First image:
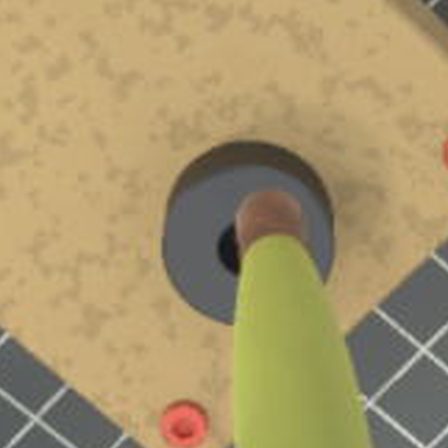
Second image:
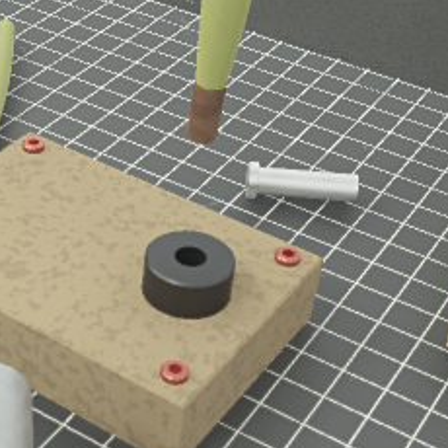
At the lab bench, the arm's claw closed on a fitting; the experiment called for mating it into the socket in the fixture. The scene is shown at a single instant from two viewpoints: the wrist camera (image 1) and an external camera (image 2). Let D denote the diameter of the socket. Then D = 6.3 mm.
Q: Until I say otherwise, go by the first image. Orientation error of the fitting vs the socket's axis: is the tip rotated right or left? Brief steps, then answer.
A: Tip at (269, 218)
30 mm back along its center line: (289, 358)
If it were straight, that would be at (269, 358)
The difference has a component of 20.9 px right
At about 13.49 px/mm, that's 20.9 / 13.49 = 1.5 mm
Its rear end leans asin(1.5 / 30) = 3° that way, so its tip points left
Final answer: Left

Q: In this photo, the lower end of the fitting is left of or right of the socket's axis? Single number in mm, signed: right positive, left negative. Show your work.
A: Tip at (269, 218), socket at (248, 249)
Gap along the axis ≈ 20.1 mm
Pushed straight in, it lands at (270, 147)
Its miss has a component of 19.9 px right
Scale that way ≈ 10.17 px/mm
Offset = 19.9 / 10.17 = 2.0 mm
Final answer: 2.0

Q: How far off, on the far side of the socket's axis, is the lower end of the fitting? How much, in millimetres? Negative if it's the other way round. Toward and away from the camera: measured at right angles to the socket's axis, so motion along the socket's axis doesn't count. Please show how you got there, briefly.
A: The first image: tip at (269, 218), socket at (248, 249)
The second image: tip at (201, 135), socket at (190, 256)
Let g be the gap along the axis, d the offset away from the first image's camera, and s the offset to the right in the first image
s ≈ 2.0 mm
In the first image it looks -2.7 mm out along the axis: 0.36 g + 0.93 d - 0.01 s = -2.7
In the second image it looks 22.5 mm out along the axis: 0.79 g - 0.59 d + 0.16 s = 22.5
Solving: g = 20.1 mm, d = -10.7 mm
Final answer: -10.7
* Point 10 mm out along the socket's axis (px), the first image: (247, 286)
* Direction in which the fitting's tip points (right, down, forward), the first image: [-0.07, -0.36, 0.93]
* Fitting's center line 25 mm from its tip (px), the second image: (224, 11)
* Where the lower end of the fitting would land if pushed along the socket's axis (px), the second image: (190, 222)

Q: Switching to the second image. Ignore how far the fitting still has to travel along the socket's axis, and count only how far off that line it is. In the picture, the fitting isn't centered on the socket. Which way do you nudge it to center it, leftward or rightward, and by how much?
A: Rightward, 0.9 mm

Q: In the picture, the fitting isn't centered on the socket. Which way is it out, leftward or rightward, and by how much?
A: Leftward, 0.9 mm
